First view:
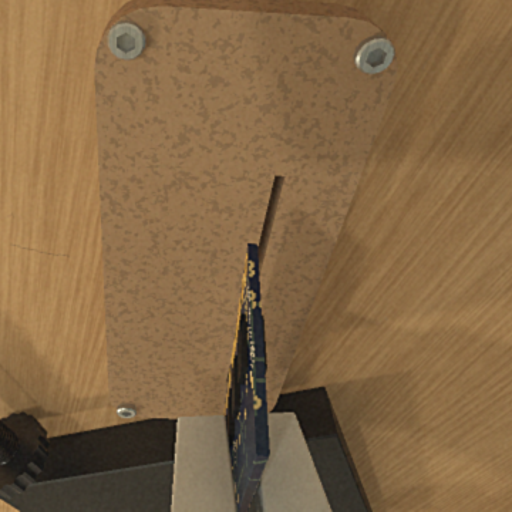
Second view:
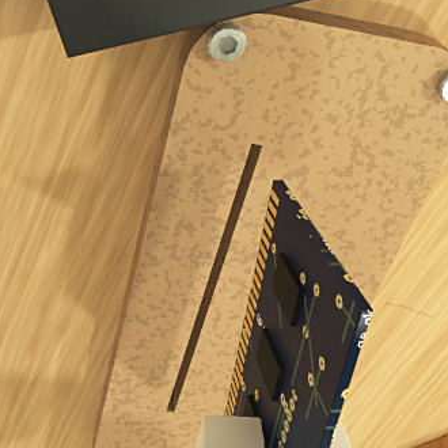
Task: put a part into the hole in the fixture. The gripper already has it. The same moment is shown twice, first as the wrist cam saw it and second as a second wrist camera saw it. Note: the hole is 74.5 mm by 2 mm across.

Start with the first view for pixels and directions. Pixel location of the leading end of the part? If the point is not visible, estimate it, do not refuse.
(236, 349)

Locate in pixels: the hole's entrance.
(249, 299)

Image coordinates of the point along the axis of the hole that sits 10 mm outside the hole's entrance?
(255, 335)

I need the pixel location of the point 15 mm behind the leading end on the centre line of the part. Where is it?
(237, 423)

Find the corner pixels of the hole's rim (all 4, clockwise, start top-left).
(273, 180), (283, 181), (233, 379), (226, 379)

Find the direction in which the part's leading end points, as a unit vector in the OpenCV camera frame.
[0.09, -0.68, 0.73]

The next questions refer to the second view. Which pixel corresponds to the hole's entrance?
(207, 298)

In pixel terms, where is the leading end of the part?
(240, 357)

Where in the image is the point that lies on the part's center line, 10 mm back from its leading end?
(255, 403)

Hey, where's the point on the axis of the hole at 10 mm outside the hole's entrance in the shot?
(212, 338)

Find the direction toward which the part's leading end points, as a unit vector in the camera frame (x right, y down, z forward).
[-0.18, -0.38, 0.91]

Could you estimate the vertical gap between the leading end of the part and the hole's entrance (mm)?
13.7 mm

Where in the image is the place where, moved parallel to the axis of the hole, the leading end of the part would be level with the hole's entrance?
(229, 300)

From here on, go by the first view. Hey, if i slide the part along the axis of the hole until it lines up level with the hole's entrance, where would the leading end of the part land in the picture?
(230, 298)

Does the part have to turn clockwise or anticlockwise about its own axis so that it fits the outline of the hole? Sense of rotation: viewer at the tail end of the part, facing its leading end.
Clockwise

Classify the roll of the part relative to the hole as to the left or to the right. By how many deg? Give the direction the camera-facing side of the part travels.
Left, 4.3°

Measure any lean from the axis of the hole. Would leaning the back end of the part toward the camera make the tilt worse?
No

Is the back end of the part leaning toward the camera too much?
No

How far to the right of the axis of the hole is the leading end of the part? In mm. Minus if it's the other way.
-4.6

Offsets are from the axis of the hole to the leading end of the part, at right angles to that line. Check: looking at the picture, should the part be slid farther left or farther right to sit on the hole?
Farther right

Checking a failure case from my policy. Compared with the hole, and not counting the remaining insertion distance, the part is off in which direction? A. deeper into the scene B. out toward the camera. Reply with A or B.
B
